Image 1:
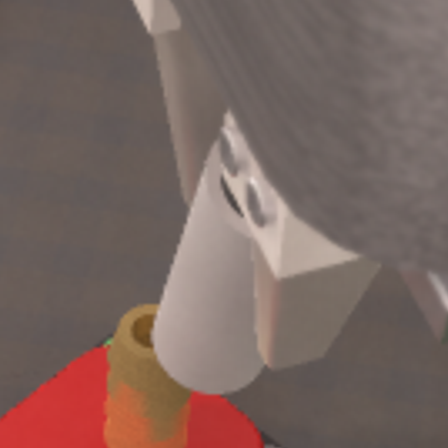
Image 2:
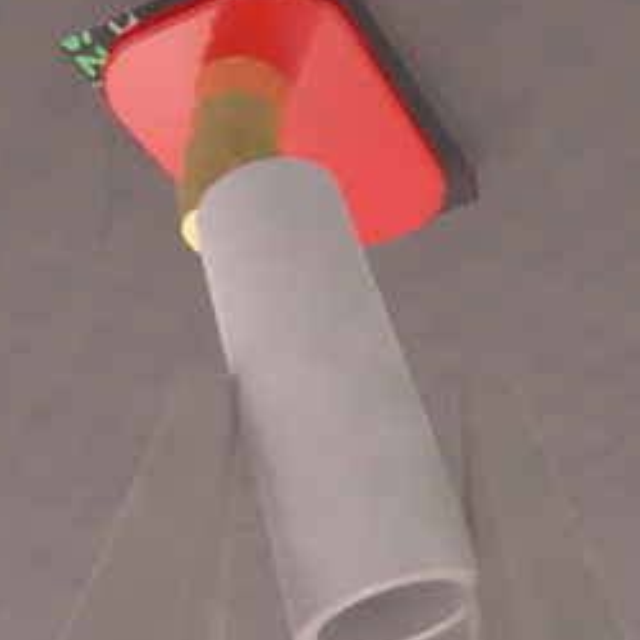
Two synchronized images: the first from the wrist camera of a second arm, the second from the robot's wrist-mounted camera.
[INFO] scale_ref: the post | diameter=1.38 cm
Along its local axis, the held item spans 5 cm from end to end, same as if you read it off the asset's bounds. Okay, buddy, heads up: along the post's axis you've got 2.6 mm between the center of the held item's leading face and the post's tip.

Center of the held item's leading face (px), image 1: (210, 339)
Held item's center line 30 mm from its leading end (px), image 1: (246, 251)
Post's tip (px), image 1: (153, 331)
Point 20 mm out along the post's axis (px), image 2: (209, 364)
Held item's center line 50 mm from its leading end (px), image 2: (392, 614)
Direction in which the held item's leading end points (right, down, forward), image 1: [-0.19, 0.31, 0.93]
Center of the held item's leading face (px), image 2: (268, 210)
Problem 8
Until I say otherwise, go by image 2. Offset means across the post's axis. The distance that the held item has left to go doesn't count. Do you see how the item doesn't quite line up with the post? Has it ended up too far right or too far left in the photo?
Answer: It's ended up too far right.
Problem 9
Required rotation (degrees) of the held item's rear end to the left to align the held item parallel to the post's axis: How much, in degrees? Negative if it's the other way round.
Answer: 16
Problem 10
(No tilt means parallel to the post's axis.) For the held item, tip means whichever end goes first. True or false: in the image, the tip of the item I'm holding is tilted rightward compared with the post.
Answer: False
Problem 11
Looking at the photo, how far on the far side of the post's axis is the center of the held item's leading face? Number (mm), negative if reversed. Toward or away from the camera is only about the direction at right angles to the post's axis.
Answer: -8
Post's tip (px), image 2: (225, 232)
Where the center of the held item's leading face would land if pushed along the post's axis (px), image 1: (209, 350)
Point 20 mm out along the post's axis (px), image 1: (159, 242)
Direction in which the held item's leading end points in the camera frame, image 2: [-0.28, -0.73, 0.63]
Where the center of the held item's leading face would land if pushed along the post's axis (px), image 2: (269, 195)
